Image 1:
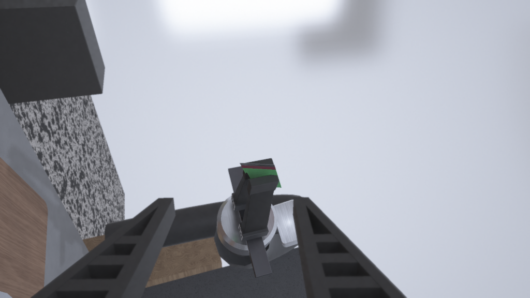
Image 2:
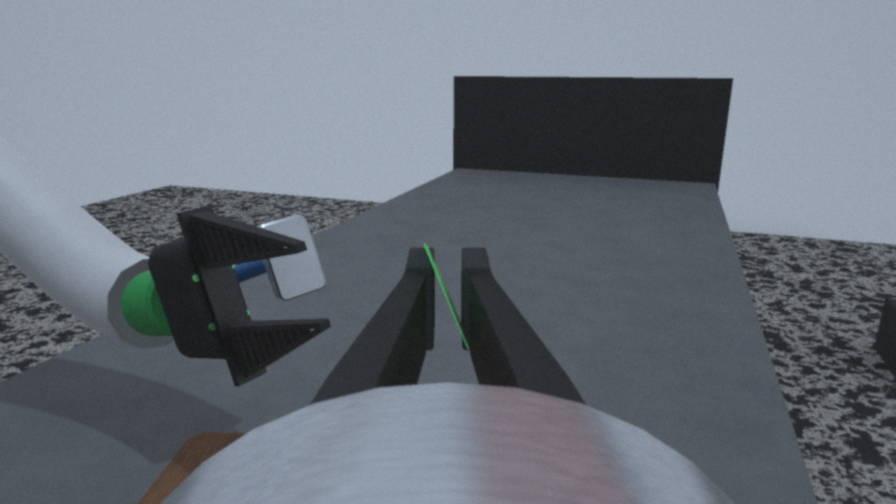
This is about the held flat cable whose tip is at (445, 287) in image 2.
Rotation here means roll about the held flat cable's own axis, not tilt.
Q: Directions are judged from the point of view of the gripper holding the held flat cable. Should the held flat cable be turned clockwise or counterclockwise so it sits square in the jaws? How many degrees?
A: Clockwise, 23°
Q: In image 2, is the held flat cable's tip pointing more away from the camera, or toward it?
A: Away
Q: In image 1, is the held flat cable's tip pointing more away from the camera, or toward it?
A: Toward
